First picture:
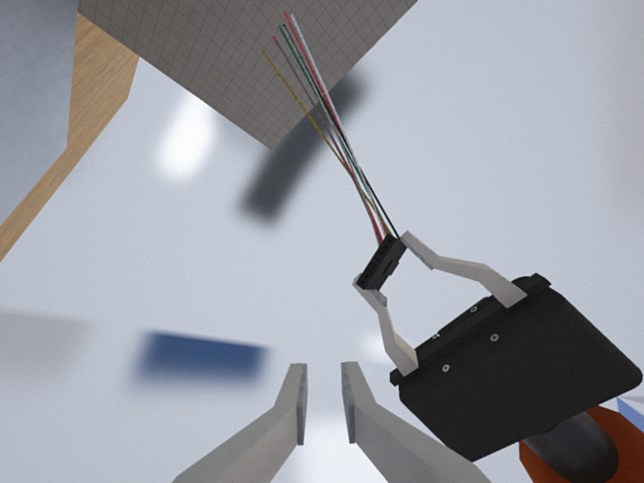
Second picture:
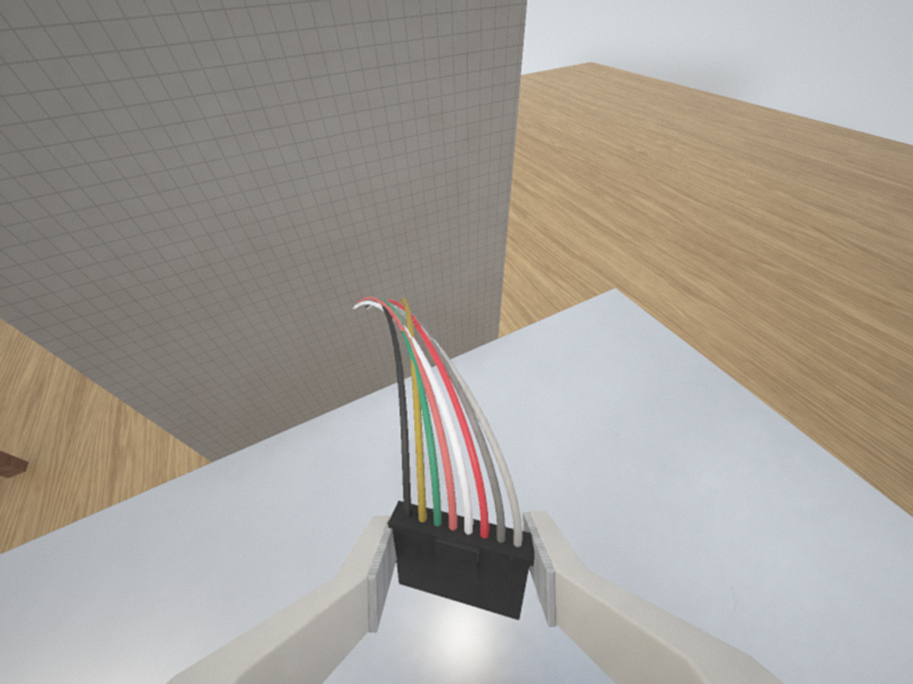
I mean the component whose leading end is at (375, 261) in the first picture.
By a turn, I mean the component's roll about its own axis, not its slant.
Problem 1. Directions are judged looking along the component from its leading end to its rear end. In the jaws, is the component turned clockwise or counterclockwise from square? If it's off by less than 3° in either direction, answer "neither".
Counterclockwise
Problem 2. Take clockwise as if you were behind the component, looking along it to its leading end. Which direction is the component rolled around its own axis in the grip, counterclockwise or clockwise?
Clockwise
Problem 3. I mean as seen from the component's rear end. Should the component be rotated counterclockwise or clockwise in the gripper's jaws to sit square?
Counterclockwise
